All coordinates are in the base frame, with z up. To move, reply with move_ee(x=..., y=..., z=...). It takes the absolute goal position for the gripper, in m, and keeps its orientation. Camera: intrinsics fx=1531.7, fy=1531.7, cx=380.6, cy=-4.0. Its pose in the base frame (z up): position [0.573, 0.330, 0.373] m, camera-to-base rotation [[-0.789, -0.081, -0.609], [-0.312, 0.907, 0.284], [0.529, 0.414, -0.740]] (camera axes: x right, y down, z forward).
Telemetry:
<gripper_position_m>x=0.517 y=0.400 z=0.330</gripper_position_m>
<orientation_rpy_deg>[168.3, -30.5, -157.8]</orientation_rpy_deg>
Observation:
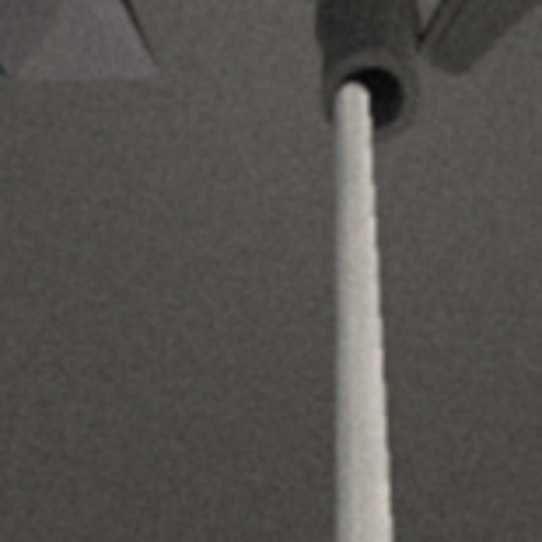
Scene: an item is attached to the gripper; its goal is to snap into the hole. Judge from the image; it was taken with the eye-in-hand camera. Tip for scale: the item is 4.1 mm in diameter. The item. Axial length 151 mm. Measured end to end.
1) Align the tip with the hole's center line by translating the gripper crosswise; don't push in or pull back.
move_ee(x=0.515, y=0.400, z=0.332)
